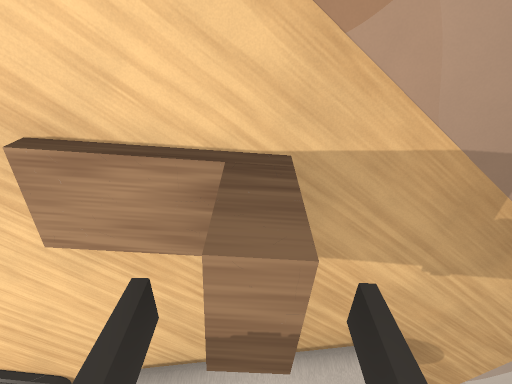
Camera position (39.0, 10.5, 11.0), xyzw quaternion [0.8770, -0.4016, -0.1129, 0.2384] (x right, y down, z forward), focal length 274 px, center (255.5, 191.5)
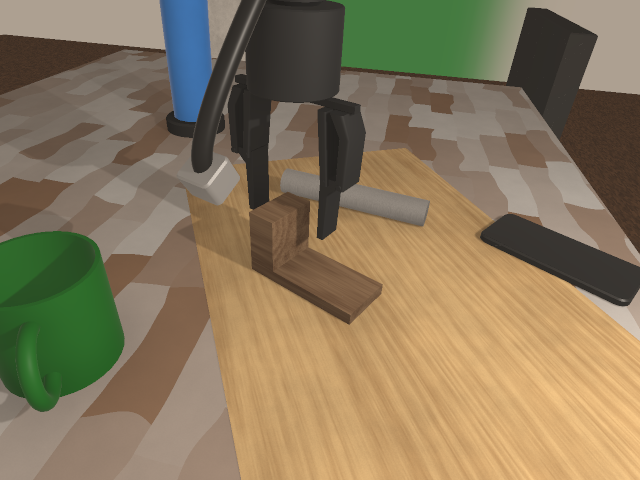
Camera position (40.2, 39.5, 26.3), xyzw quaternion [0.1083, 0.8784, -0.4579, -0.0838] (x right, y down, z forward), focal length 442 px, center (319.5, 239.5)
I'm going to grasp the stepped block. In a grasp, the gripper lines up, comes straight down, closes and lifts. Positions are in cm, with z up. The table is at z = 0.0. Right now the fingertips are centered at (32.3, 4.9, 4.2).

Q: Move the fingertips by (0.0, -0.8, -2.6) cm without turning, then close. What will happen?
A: It's held firmly, and lifts cleanly.

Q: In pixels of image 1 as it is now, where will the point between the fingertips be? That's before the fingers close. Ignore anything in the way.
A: (267, 260)

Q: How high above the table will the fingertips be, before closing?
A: 1.6 cm

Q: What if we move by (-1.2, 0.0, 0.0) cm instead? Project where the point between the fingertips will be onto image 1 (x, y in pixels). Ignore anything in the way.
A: (233, 316)

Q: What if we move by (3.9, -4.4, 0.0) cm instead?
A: (411, 301)

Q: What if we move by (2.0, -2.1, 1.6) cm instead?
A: (343, 342)

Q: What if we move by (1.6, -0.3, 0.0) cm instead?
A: (289, 284)

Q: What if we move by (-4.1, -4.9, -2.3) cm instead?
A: (273, 340)

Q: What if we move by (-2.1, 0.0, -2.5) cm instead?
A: (225, 278)
